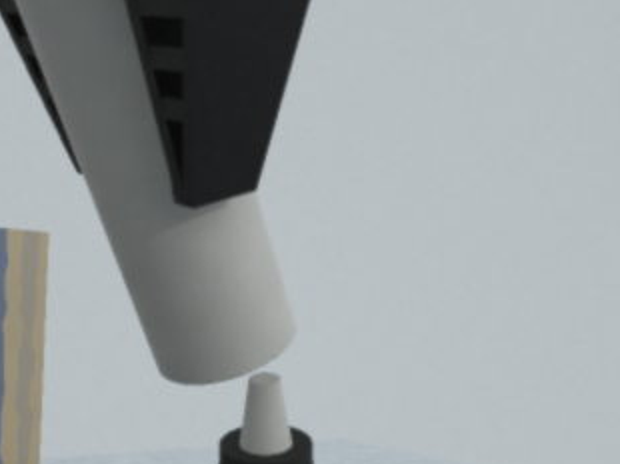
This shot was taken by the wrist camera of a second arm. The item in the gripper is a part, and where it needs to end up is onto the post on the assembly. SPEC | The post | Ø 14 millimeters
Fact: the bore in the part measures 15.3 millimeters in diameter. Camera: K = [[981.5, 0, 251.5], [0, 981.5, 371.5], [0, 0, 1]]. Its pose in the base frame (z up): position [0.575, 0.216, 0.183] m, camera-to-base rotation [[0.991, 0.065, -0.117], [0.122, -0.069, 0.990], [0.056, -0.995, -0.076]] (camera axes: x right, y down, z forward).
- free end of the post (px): (264, 378)
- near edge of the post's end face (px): (265, 384)
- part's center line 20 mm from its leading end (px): (179, 207)
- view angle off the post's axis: 67.8 degrees
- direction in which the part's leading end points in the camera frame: [0.28, 0.84, 0.45]
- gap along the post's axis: 3.5 mm
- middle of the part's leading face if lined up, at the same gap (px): (264, 353)
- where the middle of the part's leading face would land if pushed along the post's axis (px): (228, 371)
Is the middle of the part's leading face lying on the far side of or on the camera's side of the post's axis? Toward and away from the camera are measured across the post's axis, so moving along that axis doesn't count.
far side
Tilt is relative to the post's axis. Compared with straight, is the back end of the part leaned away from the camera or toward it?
Toward the camera
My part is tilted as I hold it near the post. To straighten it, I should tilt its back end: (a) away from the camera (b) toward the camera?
a
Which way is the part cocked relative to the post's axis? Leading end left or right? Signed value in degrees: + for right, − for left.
15.4
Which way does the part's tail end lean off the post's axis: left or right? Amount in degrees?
15.4 degrees left
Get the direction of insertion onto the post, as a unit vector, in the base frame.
[0.04, 0.31, -0.95]
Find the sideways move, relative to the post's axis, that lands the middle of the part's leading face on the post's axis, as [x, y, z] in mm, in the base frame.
[5.1, -1.9, -0.4]
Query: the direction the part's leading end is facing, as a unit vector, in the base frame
[0.28, 0.43, -0.86]
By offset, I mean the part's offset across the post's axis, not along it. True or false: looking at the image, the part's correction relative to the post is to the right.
True
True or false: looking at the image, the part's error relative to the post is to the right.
False
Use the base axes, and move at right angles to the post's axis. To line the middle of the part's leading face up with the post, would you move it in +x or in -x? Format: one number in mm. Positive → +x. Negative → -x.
5.1
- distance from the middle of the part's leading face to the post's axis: 5.5 mm
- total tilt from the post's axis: 16.6 degrees
